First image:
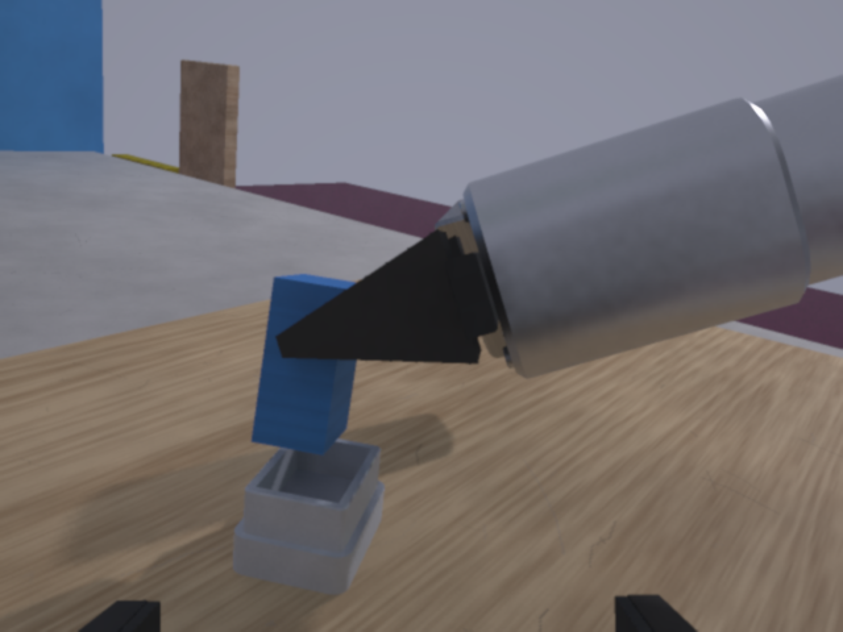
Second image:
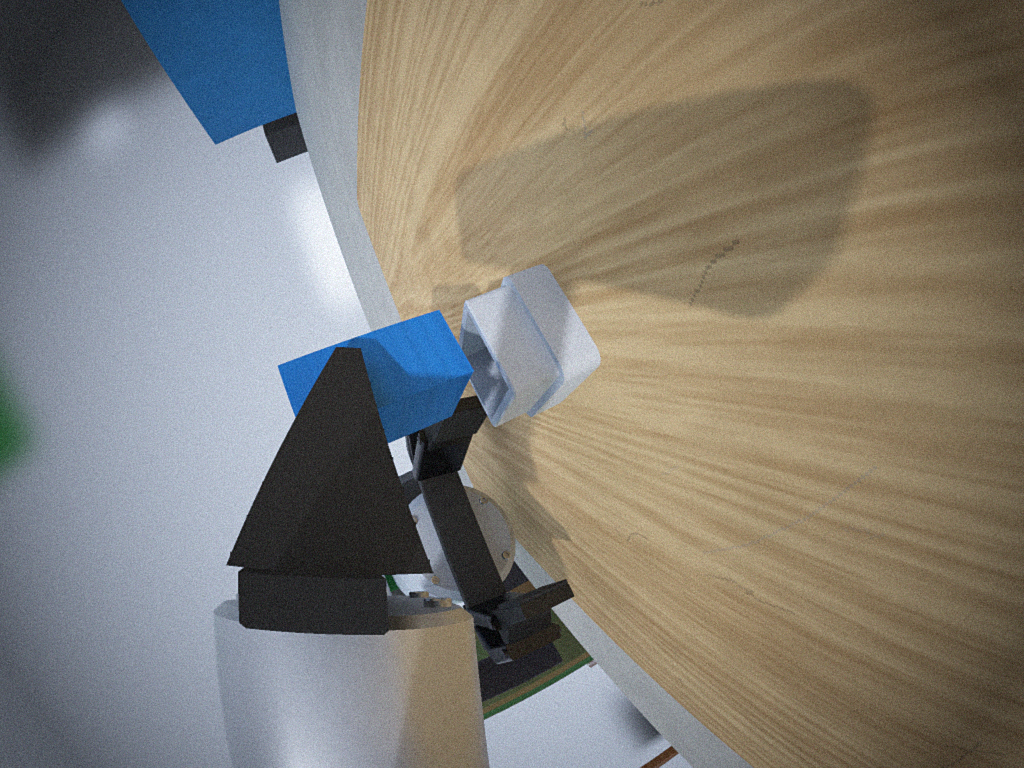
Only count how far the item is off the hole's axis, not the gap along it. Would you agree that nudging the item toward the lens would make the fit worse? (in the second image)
No
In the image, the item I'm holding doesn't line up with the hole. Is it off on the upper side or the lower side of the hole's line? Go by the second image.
upper
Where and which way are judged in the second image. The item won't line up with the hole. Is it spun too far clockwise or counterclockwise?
It's spun 4° too far counterclockwise.
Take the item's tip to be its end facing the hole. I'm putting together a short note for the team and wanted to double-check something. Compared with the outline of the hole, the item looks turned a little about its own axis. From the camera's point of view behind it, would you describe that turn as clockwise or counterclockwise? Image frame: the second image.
Counterclockwise
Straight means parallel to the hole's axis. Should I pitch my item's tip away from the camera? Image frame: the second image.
No.
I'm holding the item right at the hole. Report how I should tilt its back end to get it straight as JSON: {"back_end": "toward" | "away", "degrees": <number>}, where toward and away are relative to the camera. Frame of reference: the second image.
{"back_end": "away", "degrees": 11}
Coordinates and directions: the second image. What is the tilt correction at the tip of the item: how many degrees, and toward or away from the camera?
11° toward the camera
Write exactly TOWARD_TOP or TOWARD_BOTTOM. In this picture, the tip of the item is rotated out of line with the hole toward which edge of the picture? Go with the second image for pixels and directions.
TOWARD_BOTTOM
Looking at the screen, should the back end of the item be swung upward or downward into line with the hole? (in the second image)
downward
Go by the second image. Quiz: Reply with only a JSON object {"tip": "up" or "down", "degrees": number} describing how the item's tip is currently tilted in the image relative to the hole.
{"tip": "down", "degrees": 2}
